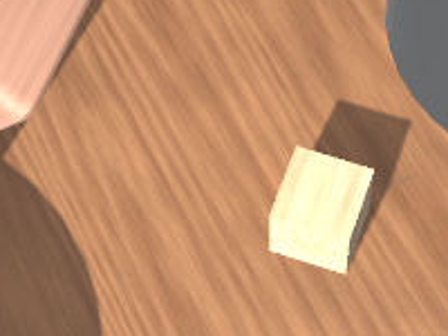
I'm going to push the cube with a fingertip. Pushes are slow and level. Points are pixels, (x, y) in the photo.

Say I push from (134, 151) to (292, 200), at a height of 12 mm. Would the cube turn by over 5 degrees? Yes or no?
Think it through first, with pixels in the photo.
In the photo, it goes mostly right.
The center of mass is at (321, 210).
The push's line passes through the center of mass.
Pushing right, through the center of mass, slides it with almost no turn.
Answer: No
